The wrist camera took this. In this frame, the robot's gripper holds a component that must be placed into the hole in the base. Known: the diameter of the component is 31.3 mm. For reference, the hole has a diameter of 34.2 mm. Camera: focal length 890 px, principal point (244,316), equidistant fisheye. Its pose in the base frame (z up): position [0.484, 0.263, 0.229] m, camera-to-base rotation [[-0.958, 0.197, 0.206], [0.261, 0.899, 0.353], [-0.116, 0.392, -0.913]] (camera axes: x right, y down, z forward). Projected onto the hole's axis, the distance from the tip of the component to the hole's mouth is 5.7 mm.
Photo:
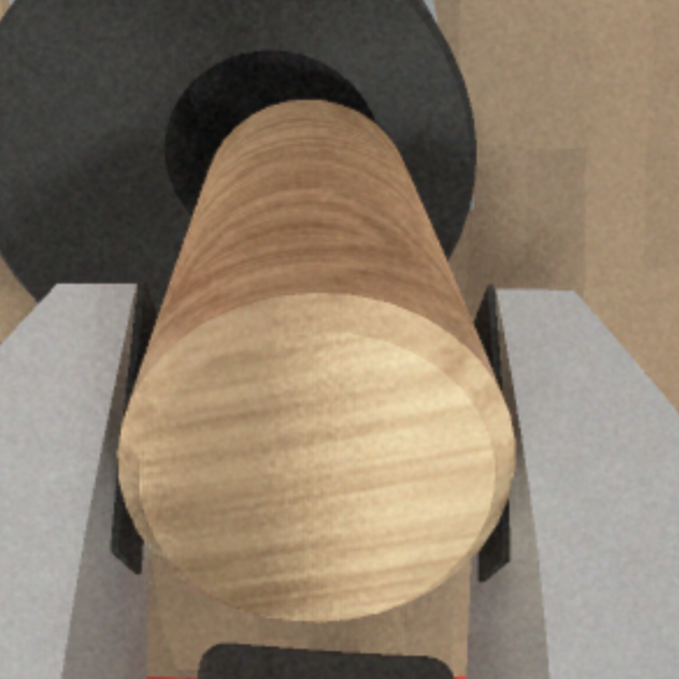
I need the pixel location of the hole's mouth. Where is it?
(271,154)
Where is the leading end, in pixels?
(307,197)
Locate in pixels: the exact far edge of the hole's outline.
(266,250)
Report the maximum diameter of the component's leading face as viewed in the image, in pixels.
177
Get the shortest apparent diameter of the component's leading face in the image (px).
167
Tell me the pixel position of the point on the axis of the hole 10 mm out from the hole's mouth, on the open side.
(268,180)
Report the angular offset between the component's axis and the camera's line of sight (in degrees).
17
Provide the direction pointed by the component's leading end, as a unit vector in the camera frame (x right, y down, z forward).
[0.06, -0.42, 0.91]
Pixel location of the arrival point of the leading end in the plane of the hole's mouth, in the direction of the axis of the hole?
(308,182)
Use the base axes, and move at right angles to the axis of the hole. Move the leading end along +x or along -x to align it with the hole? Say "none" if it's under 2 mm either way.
+x
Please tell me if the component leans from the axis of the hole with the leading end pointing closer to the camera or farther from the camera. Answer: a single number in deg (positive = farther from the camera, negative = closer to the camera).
8
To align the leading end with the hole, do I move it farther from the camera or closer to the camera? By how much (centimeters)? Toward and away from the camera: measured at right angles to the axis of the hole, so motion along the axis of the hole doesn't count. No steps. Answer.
0.4 cm closer
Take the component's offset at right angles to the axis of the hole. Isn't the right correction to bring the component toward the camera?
Yes
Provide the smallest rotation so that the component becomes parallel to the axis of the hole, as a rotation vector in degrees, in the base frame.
[-7, 3, 0]
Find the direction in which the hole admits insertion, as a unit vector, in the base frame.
[0.00, -0.16, -0.99]
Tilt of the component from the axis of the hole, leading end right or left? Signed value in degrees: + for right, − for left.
-1
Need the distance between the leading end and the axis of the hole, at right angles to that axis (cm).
0.7
